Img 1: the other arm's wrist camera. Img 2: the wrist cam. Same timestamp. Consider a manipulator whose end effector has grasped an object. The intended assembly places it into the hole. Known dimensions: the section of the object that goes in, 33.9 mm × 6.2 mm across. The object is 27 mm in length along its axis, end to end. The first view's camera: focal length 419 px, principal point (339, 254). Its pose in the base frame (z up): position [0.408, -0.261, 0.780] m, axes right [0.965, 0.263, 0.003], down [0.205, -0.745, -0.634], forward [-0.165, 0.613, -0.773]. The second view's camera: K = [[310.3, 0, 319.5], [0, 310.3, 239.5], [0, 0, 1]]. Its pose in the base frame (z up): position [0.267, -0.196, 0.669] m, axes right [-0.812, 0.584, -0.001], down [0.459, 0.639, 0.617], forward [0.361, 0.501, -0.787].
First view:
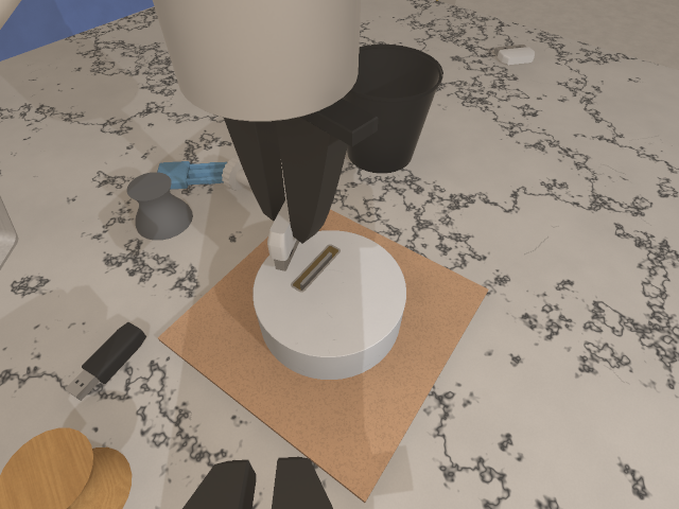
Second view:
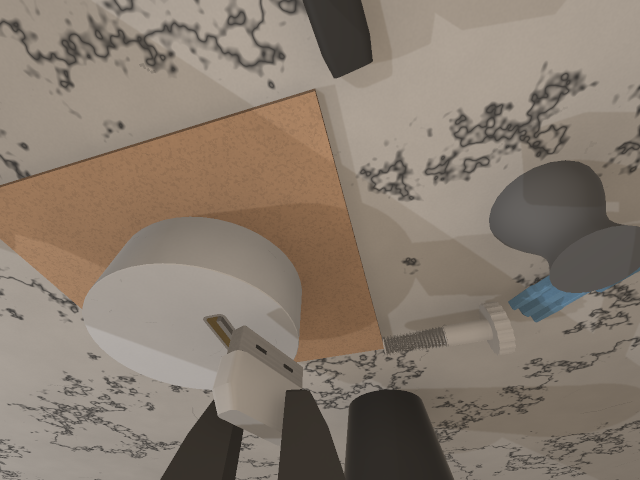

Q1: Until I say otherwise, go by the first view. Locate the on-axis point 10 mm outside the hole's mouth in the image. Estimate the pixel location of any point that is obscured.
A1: (315, 255)
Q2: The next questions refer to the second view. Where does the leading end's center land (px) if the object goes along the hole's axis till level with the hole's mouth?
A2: (272, 335)
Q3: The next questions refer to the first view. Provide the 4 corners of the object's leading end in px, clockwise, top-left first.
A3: (296, 224), (306, 226), (285, 271), (274, 269)
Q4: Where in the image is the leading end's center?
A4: (291, 247)
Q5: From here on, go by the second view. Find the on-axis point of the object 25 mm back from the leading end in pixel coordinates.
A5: (260, 422)
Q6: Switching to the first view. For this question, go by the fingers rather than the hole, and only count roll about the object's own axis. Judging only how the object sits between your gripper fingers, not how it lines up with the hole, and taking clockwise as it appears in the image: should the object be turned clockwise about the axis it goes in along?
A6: Yes
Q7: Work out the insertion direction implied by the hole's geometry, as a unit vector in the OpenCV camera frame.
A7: [0.00, 0.63, 0.77]
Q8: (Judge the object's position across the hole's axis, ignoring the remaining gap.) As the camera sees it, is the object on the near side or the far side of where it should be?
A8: the far side
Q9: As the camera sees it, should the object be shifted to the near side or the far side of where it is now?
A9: the near side
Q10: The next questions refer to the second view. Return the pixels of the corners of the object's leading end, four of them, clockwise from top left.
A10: (231, 330), (244, 324), (304, 367), (291, 372)
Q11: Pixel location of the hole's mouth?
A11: (233, 343)
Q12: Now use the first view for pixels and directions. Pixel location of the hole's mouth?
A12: (316, 267)
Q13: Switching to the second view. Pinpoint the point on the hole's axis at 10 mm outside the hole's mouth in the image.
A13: (228, 366)
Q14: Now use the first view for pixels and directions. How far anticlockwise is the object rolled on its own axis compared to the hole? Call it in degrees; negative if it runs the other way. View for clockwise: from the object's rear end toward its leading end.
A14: 19.3
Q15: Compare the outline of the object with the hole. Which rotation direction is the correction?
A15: Clockwise
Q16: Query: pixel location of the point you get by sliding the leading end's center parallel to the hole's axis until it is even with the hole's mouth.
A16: (292, 254)
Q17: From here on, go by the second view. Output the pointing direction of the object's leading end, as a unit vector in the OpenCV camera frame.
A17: [0.00, -0.62, 0.79]
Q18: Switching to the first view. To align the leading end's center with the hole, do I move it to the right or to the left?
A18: Right
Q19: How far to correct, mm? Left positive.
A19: -12.7 mm
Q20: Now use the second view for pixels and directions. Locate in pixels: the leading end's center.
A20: (270, 350)
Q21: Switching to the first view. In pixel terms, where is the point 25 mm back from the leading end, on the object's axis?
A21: (287, 215)
